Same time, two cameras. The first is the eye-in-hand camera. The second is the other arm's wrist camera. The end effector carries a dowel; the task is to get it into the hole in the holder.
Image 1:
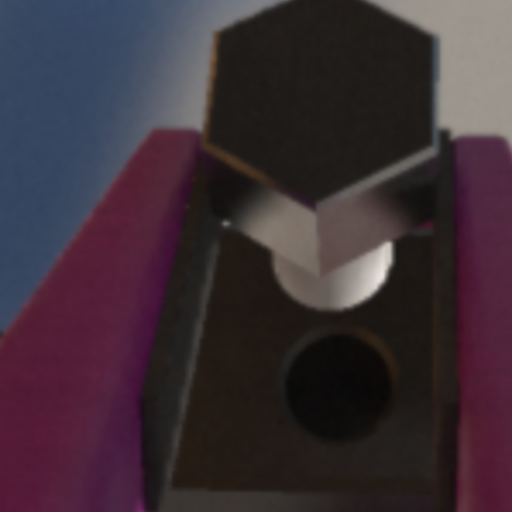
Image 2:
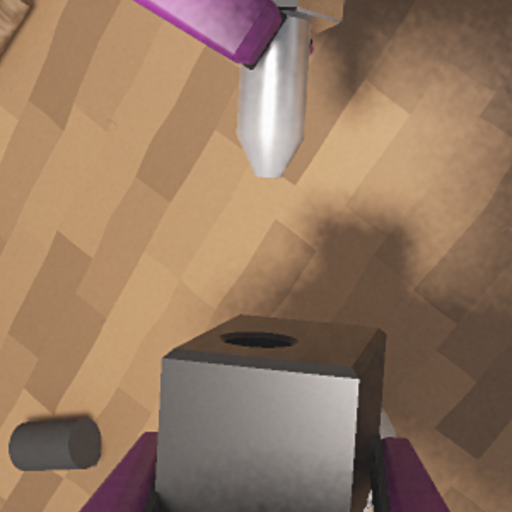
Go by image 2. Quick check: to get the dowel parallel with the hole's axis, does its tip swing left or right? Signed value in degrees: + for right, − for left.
0.0

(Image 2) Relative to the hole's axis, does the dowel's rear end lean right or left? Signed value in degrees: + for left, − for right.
0.0

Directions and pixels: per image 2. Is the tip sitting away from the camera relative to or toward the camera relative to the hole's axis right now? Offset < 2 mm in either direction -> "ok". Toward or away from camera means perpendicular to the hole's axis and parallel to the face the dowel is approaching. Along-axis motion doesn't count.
ok

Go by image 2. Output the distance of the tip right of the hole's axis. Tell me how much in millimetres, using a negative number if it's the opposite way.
0.0

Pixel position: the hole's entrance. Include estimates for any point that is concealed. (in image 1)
[338, 383]

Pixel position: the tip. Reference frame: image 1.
[332, 281]

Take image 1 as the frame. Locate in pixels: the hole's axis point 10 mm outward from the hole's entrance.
[336, 348]

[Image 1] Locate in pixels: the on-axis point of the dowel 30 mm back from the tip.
[325, 136]

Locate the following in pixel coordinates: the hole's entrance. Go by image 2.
[258, 339]

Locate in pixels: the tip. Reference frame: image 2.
[268, 177]

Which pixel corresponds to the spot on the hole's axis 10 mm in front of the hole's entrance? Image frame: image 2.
[262, 280]

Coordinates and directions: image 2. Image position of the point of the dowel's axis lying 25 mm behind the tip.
[276, 25]

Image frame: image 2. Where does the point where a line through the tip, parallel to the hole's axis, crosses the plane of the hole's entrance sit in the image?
[258, 339]

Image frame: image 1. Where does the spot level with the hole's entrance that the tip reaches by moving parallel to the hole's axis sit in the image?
[338, 383]
